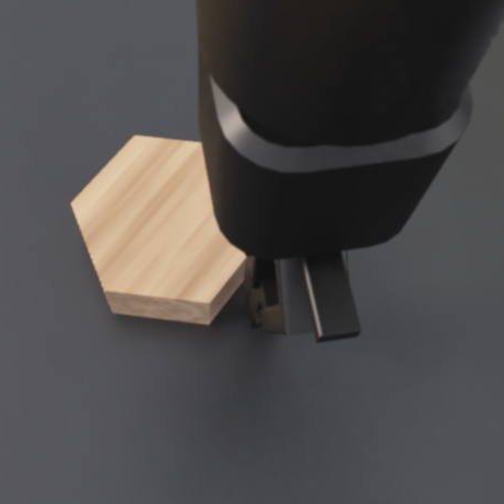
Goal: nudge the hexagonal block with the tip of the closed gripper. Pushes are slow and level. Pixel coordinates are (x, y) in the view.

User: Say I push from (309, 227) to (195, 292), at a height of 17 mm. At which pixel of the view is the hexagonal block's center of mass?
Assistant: (171, 229)

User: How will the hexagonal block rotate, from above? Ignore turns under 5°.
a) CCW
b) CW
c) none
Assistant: b
